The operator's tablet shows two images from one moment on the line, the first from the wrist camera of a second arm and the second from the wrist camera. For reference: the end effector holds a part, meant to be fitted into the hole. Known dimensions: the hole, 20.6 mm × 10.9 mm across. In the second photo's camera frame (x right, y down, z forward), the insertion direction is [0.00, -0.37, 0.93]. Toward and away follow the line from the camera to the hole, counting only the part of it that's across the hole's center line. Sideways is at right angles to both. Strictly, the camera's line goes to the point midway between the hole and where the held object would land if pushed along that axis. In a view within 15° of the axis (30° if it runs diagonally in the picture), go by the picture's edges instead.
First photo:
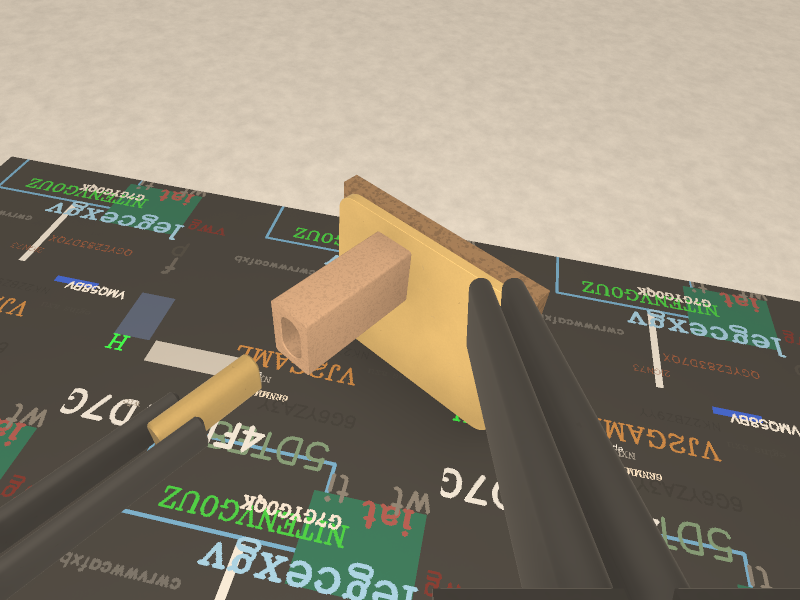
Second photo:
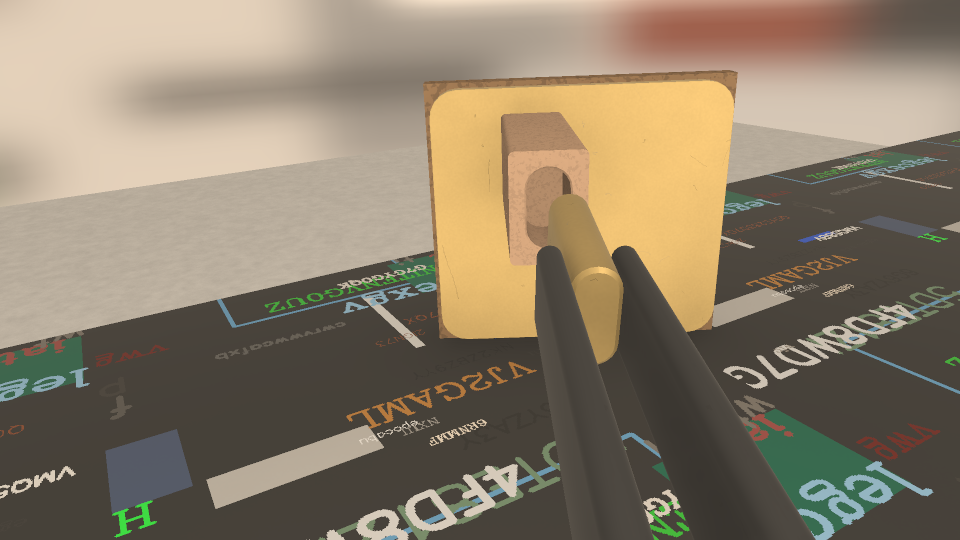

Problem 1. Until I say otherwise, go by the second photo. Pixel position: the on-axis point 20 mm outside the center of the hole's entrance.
(557,235)

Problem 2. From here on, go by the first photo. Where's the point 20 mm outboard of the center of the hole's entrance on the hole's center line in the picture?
(248,368)

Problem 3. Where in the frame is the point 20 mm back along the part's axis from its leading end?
(207,405)

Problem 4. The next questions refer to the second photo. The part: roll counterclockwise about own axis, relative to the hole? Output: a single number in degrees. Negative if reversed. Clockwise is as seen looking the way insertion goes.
-2

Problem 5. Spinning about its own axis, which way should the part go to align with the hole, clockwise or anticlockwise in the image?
It should go anticlockwise.

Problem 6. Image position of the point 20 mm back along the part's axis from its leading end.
(579,270)

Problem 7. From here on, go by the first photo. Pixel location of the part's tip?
(253,370)

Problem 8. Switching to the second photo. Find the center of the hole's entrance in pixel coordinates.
(548,209)

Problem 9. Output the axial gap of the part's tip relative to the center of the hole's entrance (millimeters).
19.5

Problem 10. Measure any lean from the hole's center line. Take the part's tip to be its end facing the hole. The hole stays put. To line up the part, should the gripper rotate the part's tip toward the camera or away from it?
Rotate the tip 2° away from the camera.

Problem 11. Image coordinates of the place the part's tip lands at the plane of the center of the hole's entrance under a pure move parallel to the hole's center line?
(557,207)

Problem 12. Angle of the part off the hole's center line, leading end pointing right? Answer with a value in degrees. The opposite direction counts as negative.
+1

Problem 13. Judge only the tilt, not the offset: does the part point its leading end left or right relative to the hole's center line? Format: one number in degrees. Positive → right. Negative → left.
+1

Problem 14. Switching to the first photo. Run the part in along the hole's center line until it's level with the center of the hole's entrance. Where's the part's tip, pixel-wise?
(294,341)

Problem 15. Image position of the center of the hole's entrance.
(290,338)

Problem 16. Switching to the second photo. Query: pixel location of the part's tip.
(567,233)

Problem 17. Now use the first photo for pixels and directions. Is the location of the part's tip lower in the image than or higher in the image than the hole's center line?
lower

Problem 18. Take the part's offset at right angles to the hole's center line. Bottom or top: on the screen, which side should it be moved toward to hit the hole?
top
